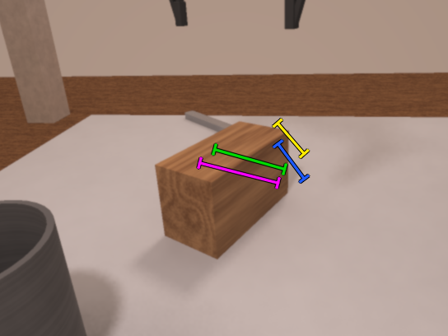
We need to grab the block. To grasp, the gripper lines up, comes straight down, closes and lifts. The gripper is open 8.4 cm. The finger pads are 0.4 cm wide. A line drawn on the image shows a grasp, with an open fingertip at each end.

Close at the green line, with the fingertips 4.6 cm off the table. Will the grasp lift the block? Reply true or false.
true
